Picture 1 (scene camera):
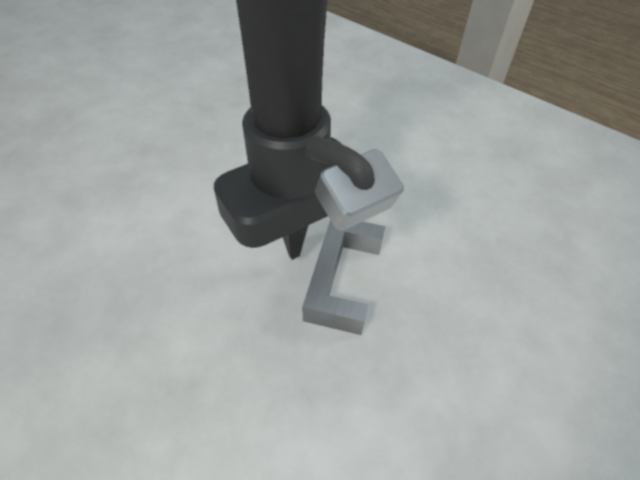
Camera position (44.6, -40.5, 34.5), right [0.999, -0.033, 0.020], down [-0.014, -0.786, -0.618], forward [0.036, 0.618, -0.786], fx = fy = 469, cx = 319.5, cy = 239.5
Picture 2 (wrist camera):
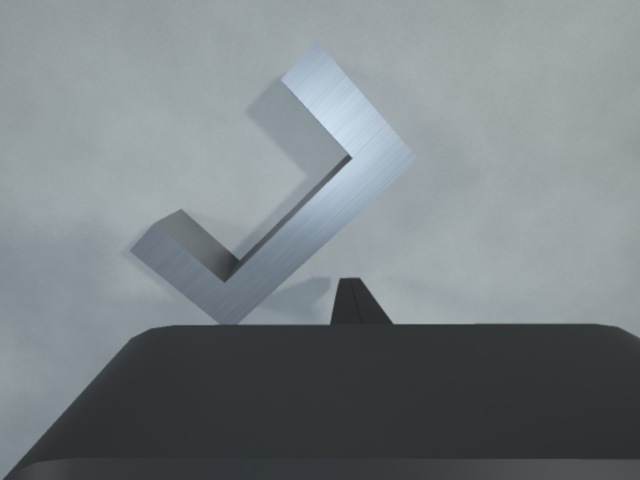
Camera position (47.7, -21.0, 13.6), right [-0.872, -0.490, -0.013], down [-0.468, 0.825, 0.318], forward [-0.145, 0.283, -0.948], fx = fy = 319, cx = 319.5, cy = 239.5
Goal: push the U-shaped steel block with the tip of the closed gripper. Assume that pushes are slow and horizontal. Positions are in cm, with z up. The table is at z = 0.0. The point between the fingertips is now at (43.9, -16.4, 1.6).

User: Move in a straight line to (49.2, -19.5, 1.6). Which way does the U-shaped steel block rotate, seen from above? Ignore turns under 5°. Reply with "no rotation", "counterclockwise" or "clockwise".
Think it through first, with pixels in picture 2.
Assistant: The push goes from (349, 282) to (268, 152).
In picture 2, it goes mostly up.
The center of mass is at (283, 213).
The push's line passes right of the center of mass.
Pushing up, right of the center of mass, turns it counterclockwise.
Answer: counterclockwise

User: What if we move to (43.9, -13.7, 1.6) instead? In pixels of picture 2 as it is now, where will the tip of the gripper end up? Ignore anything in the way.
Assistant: (317, 331)

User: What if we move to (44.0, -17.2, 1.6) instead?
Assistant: (356, 267)
